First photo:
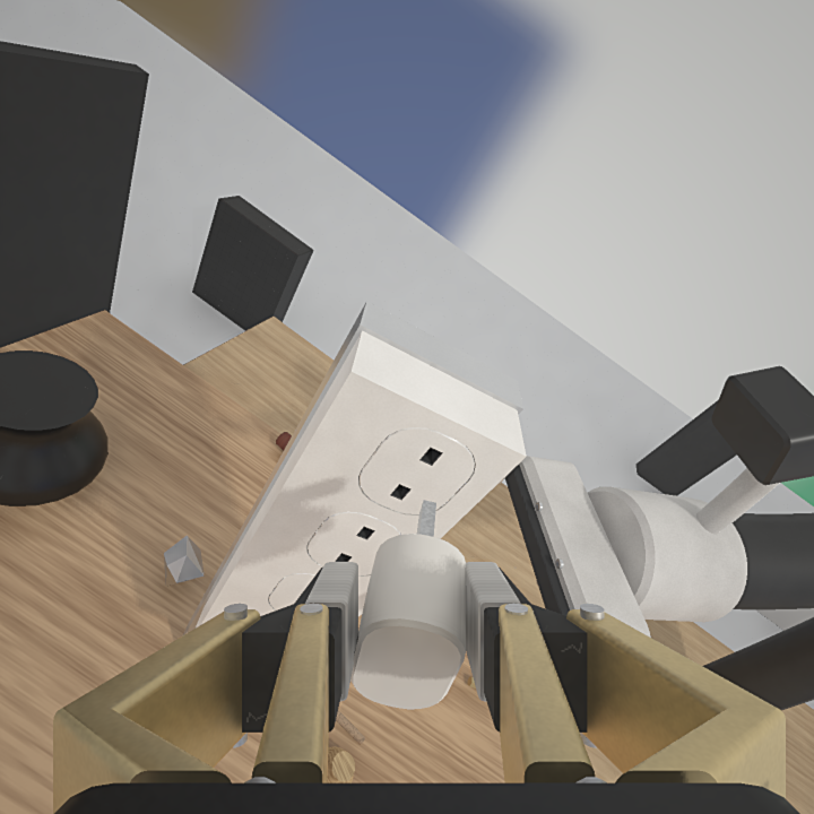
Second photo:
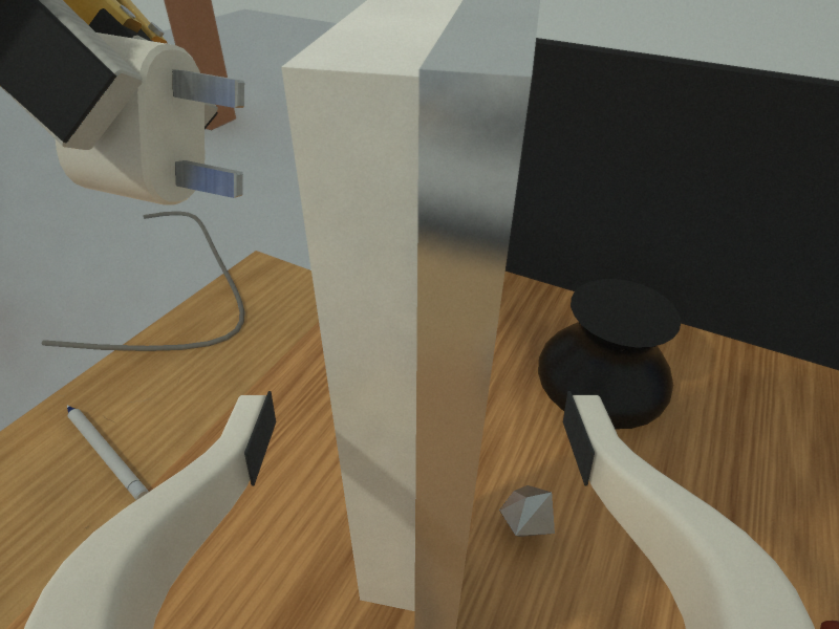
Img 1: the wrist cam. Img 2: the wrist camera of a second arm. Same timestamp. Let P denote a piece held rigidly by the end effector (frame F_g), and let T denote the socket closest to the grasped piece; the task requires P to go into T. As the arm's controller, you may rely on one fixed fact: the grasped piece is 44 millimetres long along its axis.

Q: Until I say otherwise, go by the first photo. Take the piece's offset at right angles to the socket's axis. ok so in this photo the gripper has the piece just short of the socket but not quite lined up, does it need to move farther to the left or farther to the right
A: farther to the left

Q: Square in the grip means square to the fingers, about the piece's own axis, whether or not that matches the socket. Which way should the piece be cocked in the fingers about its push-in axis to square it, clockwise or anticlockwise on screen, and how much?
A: anticlockwise, 11°

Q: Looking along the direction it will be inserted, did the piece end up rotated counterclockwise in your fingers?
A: No

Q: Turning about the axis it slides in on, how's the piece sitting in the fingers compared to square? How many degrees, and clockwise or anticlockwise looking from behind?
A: 11 degrees clockwise

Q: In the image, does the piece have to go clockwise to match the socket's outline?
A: Yes.

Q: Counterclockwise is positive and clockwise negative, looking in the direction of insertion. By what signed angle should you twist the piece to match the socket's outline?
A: -18°

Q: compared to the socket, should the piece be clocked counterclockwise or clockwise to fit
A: clockwise

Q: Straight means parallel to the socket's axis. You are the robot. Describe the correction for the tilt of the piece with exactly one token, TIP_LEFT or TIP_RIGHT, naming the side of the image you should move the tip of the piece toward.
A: TIP_LEFT

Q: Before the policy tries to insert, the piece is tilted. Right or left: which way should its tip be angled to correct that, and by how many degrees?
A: Left, 3 degrees

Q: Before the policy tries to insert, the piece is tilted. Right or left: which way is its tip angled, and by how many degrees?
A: Right, 3 degrees

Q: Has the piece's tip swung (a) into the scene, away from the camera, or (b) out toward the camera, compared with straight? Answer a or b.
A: a

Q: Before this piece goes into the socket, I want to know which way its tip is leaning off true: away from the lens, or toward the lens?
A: Away from the lens

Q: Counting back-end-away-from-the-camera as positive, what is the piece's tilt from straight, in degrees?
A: -5 degrees

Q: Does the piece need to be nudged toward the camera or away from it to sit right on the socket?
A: Away from it

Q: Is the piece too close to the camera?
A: Yes.
